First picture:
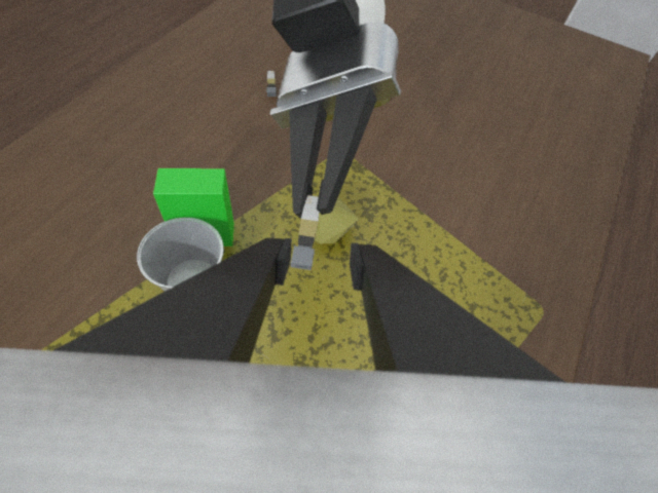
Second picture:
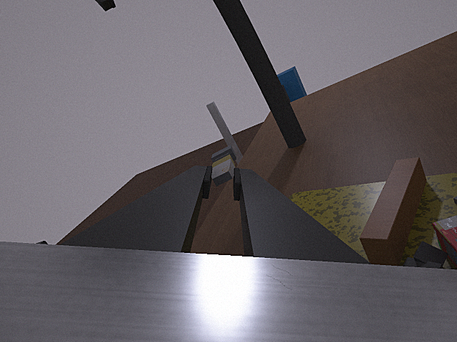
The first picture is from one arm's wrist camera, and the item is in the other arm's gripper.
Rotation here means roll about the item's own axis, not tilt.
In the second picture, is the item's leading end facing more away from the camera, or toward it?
Away
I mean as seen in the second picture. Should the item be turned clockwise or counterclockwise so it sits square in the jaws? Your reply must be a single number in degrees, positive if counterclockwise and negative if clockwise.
-31.7
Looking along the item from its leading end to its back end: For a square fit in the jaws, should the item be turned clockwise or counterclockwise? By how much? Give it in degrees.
31.7° counterclockwise
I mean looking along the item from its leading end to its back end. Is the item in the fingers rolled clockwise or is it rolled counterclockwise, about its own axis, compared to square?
Clockwise
